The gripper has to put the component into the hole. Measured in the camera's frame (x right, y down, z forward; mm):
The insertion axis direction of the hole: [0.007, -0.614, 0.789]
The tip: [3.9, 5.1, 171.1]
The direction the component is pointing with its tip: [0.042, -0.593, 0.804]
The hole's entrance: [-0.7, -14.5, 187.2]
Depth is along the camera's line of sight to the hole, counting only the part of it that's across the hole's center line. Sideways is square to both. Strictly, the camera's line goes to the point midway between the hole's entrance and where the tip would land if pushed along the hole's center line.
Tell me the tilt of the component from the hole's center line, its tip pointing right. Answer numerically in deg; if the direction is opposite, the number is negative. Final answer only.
2

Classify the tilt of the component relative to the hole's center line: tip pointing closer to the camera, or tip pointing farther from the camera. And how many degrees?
1° farther

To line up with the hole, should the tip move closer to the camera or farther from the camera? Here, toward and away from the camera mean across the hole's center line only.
Closer

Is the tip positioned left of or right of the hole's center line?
Right
